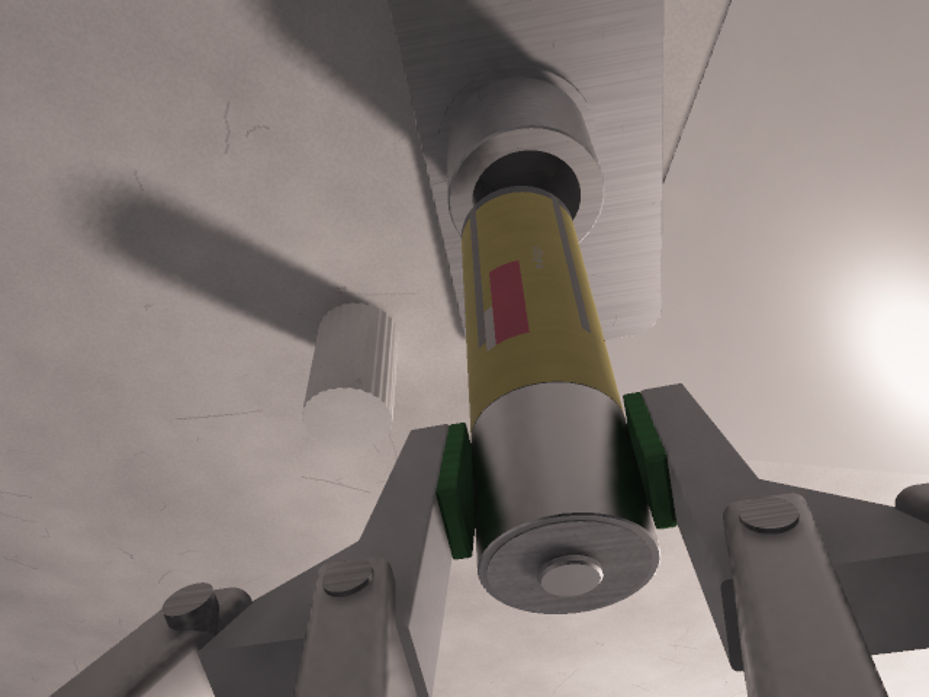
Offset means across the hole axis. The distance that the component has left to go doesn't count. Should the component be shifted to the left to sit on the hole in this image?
No

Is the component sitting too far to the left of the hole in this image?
Yes

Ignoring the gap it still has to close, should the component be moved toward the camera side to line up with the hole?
Yes

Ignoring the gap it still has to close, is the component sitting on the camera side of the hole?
No

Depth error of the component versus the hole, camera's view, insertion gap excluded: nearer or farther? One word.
farther
